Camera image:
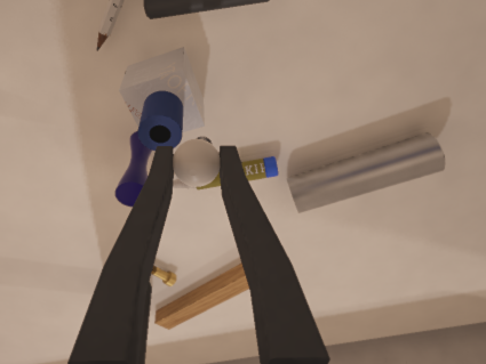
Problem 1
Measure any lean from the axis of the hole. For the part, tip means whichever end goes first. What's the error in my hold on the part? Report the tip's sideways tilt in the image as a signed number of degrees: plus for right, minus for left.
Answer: 9°
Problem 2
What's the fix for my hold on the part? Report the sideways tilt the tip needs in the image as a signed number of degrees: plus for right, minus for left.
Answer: -9°
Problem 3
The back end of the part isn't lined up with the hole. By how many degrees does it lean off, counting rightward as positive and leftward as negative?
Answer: -9°
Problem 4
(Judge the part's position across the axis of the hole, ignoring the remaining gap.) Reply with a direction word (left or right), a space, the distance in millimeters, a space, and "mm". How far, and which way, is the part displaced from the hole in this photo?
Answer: right 25.5 mm
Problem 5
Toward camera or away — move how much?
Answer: 3.5 mm toward the camera.
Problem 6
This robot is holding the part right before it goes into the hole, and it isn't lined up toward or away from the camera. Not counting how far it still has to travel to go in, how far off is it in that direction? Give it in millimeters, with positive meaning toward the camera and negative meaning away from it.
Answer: -3.5 mm
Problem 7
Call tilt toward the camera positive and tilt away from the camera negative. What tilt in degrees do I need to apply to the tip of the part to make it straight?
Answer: +15°
